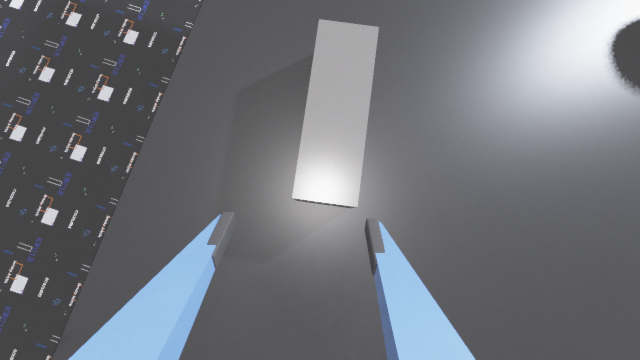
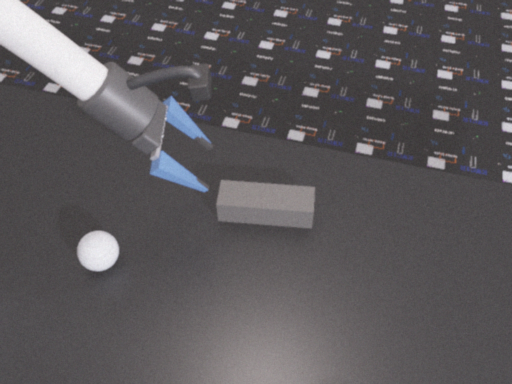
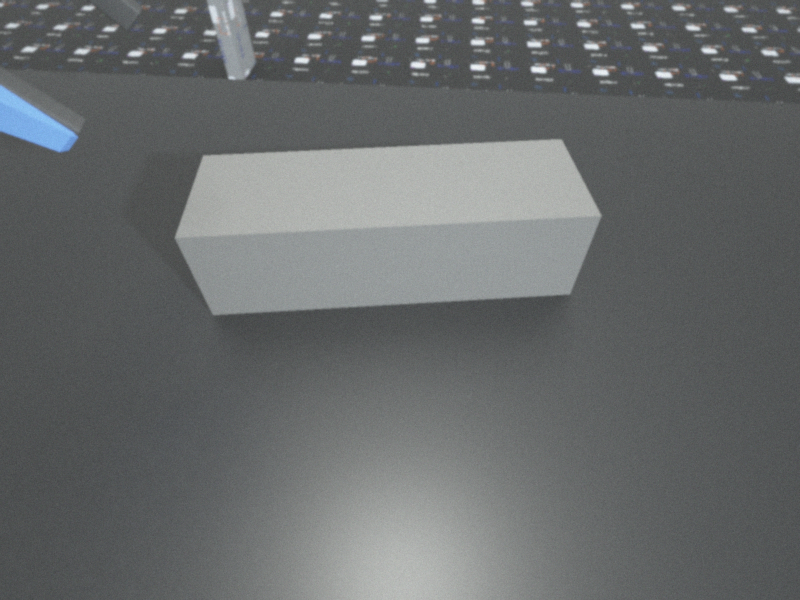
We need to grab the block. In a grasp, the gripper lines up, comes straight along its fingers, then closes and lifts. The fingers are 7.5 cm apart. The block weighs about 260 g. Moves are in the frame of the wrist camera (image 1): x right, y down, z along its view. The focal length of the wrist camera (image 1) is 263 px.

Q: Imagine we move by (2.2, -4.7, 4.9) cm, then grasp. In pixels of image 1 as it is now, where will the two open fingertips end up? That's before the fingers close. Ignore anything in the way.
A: (285, 147) and (383, 152)

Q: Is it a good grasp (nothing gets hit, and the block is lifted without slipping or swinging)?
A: Yes

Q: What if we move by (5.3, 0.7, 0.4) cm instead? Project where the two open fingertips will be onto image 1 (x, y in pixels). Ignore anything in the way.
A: (326, 228) and (452, 234)

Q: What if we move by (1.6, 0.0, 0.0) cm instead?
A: (262, 218) and (392, 224)

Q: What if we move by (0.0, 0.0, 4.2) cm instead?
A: (253, 209) and (355, 214)
